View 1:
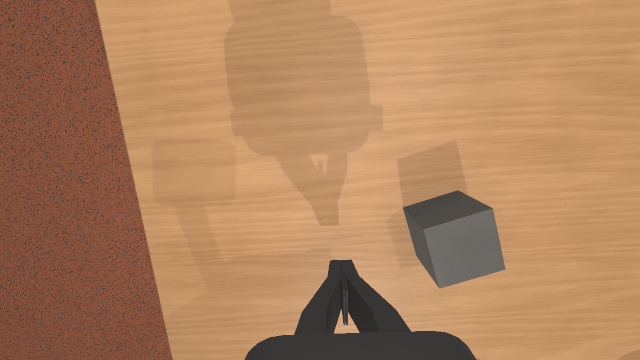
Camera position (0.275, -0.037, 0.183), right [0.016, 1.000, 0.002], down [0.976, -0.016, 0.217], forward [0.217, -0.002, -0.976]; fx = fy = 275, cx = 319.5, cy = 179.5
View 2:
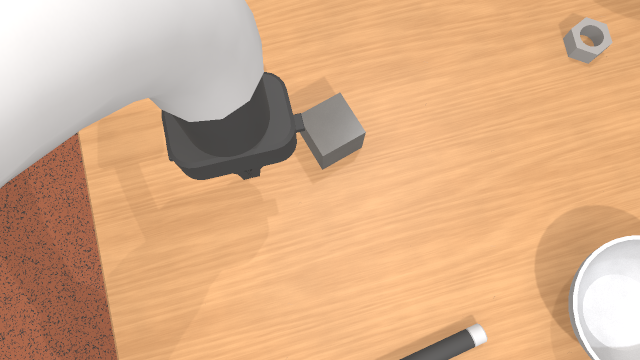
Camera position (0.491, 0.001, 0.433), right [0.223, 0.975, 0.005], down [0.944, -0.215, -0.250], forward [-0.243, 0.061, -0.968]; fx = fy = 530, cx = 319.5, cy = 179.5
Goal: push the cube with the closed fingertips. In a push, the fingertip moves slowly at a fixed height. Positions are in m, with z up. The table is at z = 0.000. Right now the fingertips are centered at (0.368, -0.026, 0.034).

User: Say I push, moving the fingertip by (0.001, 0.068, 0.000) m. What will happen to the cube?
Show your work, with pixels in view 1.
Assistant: The push goes from (341, 275) to (453, 274).
In view 1, it goes mostly right.
The center of mass is at (449, 235). Projected to the push's height, it's at (460, 245).
The push's line passes below the center of mass.
Pushing right, below the center of mass, turns it counterclockwise.
Answer: It slides, and turns counterclockwise by about 30° (seen from above).
